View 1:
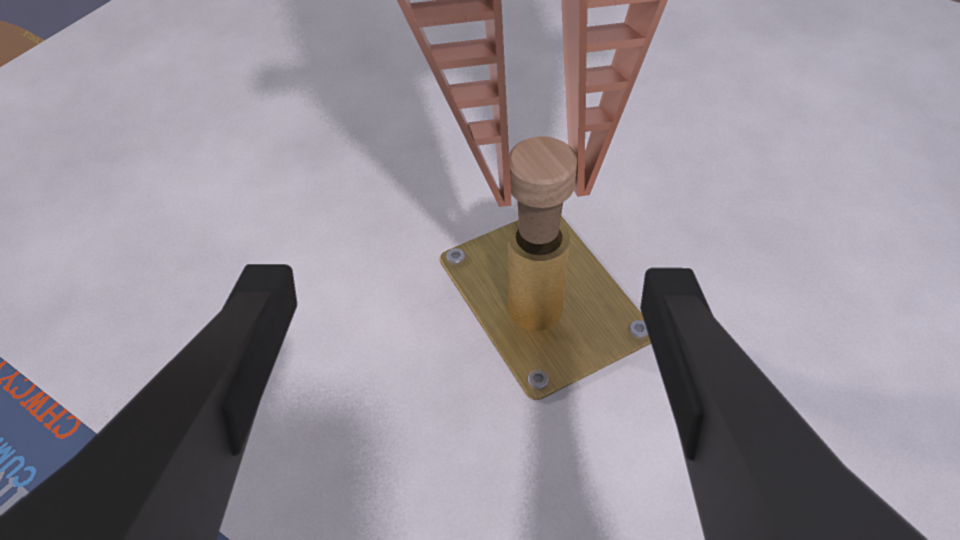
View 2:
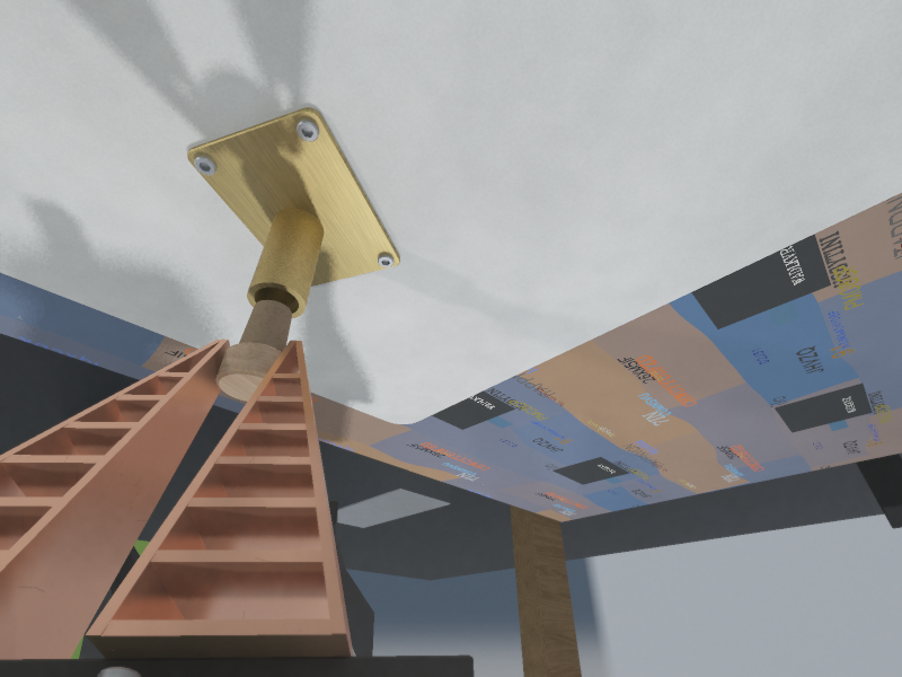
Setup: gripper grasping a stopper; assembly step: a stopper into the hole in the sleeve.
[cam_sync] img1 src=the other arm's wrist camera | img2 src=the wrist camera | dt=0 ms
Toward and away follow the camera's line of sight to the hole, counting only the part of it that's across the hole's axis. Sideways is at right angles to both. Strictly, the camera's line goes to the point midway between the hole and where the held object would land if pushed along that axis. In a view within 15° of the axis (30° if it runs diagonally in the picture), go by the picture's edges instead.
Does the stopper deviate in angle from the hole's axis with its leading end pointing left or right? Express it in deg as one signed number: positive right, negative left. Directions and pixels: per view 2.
0
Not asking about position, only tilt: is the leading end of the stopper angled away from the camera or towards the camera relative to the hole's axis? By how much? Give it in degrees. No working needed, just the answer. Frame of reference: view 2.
0°
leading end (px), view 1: (538, 228)
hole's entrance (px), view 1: (539, 237)
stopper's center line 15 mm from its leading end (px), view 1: (540, 194)
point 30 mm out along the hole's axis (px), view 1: (542, 167)
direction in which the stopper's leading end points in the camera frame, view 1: [0.03, 0.61, 0.79]
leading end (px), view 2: (273, 311)
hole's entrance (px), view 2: (276, 301)
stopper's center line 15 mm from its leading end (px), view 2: (262, 348)
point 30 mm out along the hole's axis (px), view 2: (254, 377)
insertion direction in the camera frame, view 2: [-0.01, -0.81, 0.58]
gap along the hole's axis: 4.3 mm
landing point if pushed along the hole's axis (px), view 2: (276, 302)
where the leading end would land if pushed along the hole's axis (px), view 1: (538, 237)
